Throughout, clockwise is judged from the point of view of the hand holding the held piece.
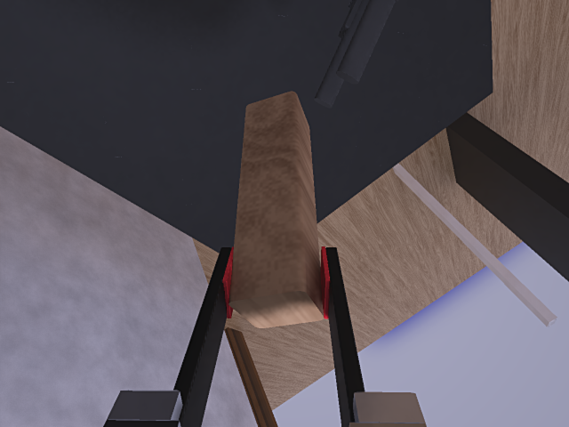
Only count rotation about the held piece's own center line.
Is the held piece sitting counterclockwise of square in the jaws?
yes
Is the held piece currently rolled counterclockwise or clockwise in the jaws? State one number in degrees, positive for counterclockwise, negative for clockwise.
18
